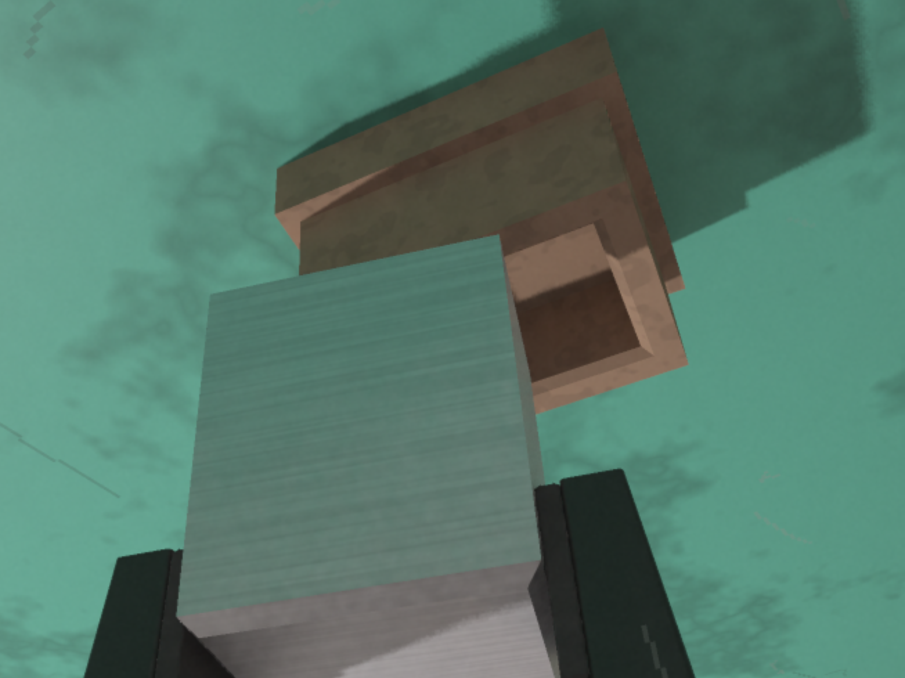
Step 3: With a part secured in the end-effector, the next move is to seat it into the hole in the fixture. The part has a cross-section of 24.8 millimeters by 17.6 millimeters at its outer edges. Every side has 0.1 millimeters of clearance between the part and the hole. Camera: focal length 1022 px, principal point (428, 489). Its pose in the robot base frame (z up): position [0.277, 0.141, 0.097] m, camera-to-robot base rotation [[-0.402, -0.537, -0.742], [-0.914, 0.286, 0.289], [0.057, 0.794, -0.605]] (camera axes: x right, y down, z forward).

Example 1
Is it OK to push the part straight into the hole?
No. Swing the part's back end 2° toward the viewer, pivoting on its leading end. Twist it 11° anticlockwise, as seen from its back end. Shift the part 11.7 mm to the right and 10.6 mm away from the viewer. Then push it straight in.
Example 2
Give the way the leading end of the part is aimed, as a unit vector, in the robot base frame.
[0.03, -0.02, -1.00]
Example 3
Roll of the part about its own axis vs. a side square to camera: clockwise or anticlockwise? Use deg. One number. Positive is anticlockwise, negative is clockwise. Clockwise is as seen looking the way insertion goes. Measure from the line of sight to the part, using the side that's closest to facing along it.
14
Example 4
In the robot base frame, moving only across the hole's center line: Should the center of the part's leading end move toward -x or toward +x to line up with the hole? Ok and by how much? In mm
13.9 mm -x
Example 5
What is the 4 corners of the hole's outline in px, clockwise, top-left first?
(353, 320), (595, 230), (642, 353), (426, 425)
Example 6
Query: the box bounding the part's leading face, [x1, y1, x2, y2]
[229, 238, 514, 401]
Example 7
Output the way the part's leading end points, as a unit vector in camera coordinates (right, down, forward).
[-0.05, -0.82, 0.57]
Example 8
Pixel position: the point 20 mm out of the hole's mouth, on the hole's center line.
(524, 491)
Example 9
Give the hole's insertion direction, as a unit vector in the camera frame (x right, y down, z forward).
[-0.06, -0.79, 0.61]
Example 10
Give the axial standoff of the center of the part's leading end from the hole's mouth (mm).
7.9
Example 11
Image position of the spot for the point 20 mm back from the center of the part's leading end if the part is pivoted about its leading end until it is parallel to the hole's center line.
(385, 504)
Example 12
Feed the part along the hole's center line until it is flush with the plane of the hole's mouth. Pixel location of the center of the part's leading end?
(376, 269)
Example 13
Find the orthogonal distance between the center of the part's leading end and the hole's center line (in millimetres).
15.8
